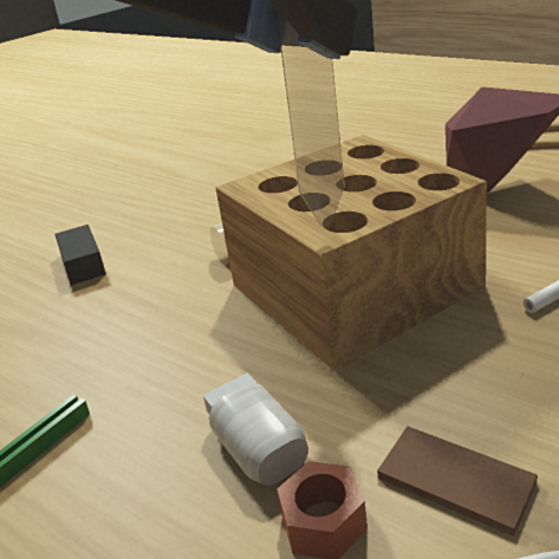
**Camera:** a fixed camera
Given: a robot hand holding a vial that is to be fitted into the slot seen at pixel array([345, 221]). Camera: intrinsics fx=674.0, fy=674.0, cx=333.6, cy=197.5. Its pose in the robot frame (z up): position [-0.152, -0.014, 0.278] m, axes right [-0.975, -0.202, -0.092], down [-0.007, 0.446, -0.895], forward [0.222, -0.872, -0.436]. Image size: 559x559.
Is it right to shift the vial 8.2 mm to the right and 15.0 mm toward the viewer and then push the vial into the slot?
Not yet. That move goes the wrong way. Shift the vial 8.2 mm to the right and 15.0 mm away from the viewer. Then push it straight in.

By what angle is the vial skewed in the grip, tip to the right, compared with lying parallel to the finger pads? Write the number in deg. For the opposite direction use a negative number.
3

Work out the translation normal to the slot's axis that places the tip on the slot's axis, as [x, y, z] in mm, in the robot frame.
[-4.3, -16.5, 0.0]

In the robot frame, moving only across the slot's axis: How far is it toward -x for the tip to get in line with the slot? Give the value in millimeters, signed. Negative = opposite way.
4.3

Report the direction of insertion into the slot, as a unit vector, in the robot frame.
[0.00, 0.00, -1.00]

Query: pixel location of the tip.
(325, 224)

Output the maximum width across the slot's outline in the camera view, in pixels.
46 px

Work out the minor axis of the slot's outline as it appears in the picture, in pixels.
21 px

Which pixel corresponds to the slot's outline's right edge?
(368, 219)

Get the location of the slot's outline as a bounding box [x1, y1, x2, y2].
[322, 211, 368, 233]

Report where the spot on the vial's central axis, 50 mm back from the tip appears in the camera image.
(312, 107)

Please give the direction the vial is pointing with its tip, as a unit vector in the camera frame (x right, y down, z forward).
[0.09, 0.90, 0.44]

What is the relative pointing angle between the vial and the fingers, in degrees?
62°

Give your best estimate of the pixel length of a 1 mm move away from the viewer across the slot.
1.1

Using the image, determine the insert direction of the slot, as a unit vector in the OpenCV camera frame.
[0.09, 0.90, 0.44]

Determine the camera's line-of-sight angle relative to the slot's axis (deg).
62°

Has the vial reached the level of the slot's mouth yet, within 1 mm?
No

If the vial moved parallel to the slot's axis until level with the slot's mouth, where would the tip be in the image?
(327, 240)

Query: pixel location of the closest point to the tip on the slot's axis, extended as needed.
(343, 205)
